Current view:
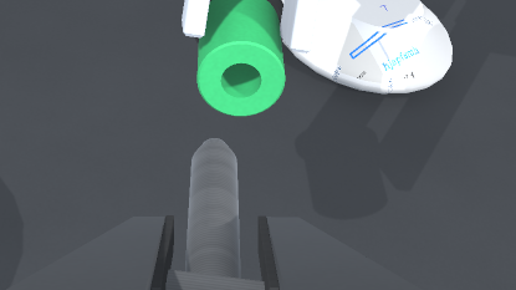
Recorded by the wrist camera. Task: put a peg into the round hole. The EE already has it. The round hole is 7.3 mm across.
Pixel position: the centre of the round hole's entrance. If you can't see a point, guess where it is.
[241, 80]

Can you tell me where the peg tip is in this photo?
[214, 150]

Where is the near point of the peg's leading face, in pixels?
[214, 137]

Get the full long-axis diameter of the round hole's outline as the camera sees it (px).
41 px

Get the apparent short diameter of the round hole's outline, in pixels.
34 px

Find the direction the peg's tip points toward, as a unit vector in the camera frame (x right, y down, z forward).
[-0.01, -0.33, 0.95]

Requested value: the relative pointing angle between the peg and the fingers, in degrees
18°

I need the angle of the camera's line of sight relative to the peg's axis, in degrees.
29°

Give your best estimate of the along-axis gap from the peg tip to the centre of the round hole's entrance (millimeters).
22.3 mm

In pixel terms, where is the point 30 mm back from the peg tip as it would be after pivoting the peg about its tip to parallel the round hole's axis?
[212, 287]

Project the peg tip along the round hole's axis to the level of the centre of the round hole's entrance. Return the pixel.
[215, 76]

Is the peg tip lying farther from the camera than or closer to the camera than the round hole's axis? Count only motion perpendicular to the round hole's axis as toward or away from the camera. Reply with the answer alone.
closer

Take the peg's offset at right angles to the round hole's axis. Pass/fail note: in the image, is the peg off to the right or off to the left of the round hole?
Off to the left

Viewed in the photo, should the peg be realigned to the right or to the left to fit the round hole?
Right

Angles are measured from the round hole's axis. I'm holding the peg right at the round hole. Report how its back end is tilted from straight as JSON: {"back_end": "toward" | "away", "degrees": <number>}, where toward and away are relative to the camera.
{"back_end": "toward", "degrees": 7}
